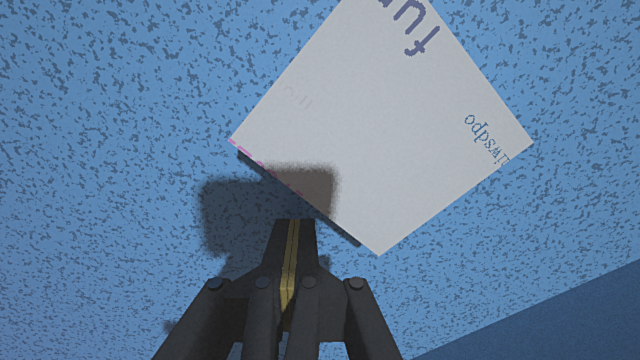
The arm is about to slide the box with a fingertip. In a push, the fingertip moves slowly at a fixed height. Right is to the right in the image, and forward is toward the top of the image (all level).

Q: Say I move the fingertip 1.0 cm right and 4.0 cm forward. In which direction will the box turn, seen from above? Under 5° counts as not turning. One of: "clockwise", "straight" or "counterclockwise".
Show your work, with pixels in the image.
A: The push goes from (296, 238) to (316, 160).
In the image, it goes mostly up.
The center of mass is at (375, 130).
The push's line passes left of the center of mass.
Pushing up, left of the center of mass, turns it clockwise.
Answer: clockwise

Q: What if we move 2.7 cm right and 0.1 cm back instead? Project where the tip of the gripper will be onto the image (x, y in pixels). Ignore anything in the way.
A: (353, 240)

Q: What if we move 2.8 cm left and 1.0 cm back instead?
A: (238, 255)

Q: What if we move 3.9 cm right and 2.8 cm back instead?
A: (373, 280)
